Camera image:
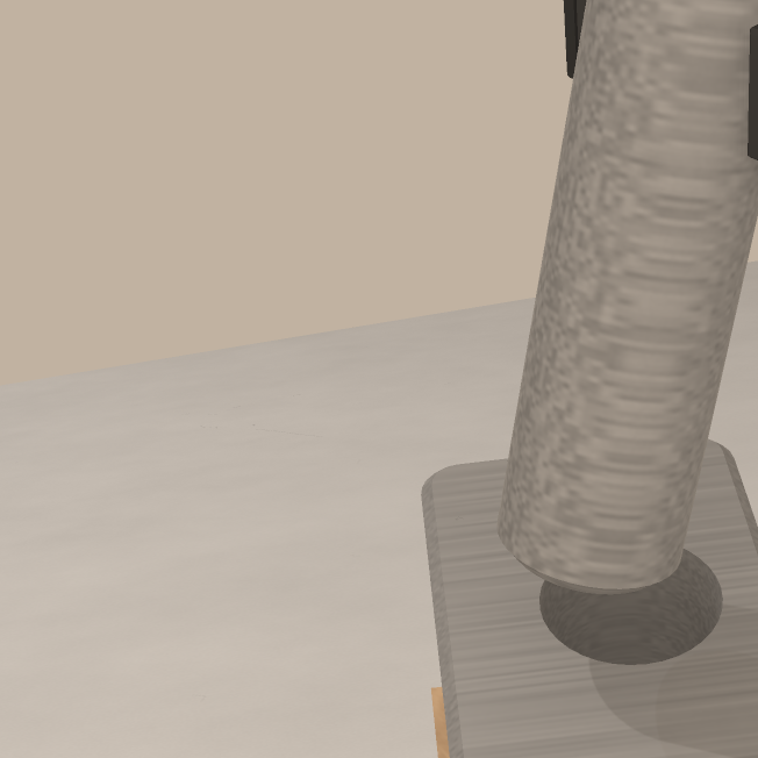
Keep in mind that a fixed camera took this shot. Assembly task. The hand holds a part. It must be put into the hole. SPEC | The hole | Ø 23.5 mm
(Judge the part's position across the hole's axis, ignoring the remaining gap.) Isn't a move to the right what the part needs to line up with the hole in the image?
Yes

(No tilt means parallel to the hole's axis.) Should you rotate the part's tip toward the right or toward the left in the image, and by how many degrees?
Toward the right, 12°

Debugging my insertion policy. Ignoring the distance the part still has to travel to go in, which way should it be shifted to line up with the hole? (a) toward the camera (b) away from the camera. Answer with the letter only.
b

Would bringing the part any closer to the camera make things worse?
Yes

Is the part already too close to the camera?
Yes

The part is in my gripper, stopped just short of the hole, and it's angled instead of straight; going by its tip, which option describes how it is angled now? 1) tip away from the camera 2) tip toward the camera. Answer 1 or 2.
2
